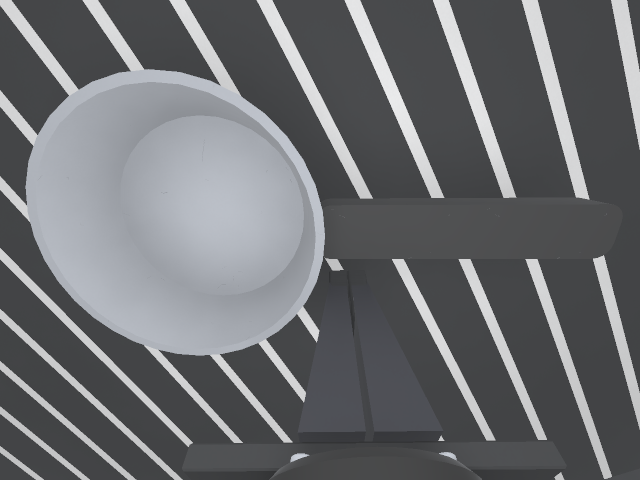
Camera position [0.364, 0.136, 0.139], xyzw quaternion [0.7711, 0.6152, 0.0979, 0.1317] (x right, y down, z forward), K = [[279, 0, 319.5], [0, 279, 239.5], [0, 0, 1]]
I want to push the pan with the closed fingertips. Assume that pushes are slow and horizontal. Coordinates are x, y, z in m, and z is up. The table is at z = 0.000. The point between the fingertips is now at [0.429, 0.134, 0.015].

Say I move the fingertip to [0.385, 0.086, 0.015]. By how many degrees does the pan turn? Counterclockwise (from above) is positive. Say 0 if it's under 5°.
0

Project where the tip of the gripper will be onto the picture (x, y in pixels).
[227, 218]

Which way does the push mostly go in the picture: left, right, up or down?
left
